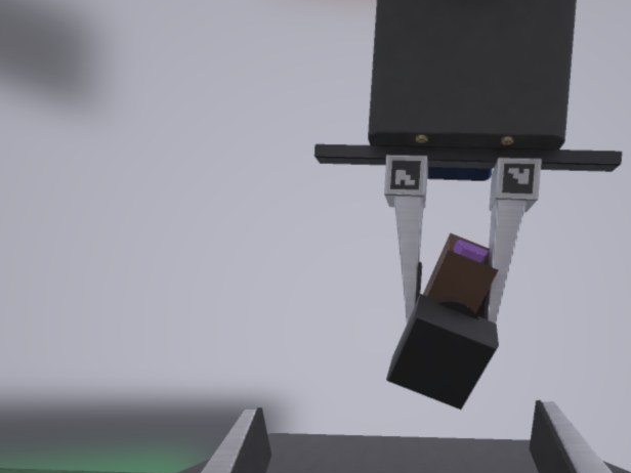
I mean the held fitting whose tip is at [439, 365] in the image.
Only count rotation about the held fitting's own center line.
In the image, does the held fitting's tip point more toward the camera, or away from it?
Toward

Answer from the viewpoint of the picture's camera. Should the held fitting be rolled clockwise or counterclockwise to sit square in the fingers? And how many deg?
Counterclockwise, 18.9°

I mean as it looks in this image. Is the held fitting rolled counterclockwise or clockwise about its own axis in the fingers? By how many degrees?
Clockwise, 18.9°
